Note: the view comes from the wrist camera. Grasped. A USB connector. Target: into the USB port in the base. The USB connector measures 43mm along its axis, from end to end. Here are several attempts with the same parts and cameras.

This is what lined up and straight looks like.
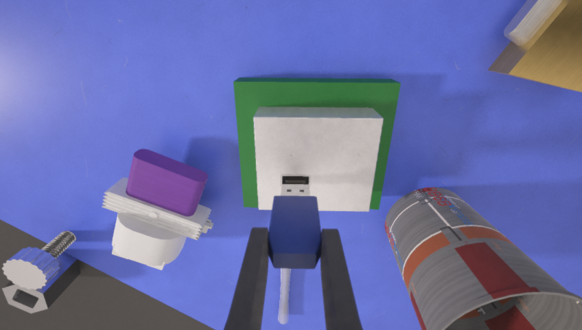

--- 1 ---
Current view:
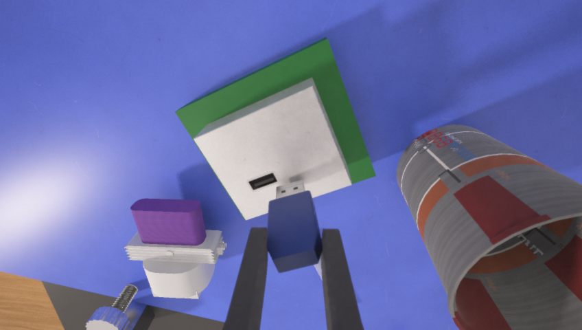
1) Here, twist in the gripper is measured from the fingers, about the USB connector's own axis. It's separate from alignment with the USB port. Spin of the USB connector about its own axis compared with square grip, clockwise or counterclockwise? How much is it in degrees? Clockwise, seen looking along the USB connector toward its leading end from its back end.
counterclockwise, 17 degrees

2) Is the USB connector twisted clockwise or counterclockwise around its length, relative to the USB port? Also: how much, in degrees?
clockwise, 8 degrees

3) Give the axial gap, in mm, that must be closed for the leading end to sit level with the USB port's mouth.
2.5 mm

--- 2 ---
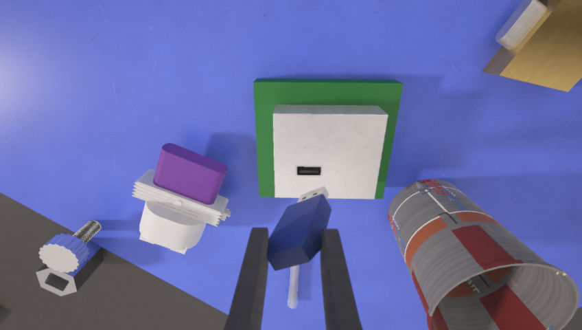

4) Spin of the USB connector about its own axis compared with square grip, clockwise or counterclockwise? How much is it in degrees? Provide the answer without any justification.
counterclockwise, 30 degrees

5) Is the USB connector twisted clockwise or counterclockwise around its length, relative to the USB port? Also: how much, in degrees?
counterclockwise, 30 degrees

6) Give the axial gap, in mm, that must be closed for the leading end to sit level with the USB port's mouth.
23.1 mm

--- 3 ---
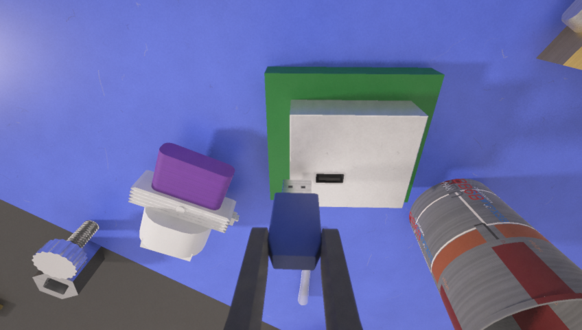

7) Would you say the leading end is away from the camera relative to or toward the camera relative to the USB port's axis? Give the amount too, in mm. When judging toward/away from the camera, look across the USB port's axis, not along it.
toward, 1.7 mm

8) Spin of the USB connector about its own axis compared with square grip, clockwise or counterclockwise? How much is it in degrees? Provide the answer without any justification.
0 degrees

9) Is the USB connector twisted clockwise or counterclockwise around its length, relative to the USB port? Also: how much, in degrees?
0 degrees

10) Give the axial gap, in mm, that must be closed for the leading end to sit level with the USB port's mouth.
4.5 mm

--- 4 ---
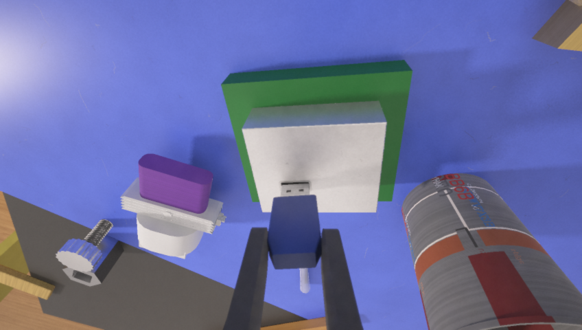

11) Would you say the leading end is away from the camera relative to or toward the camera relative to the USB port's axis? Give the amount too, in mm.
away, 0.1 mm

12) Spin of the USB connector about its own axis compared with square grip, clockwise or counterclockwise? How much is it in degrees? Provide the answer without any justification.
counterclockwise, 5 degrees

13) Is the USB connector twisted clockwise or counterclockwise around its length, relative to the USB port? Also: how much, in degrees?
0 degrees

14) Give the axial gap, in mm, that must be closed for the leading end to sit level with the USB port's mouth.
1.1 mm

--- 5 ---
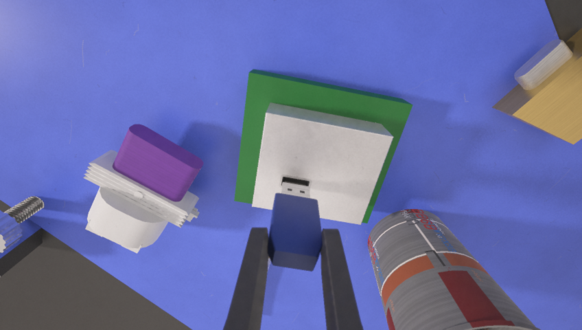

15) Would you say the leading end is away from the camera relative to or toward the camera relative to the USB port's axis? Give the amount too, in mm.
toward, 0.2 mm

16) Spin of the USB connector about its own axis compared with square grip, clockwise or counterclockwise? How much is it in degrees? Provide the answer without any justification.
clockwise, 10 degrees

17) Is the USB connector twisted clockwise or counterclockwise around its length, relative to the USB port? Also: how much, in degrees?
0 degrees

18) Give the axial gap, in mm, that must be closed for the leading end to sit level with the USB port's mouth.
4.9 mm
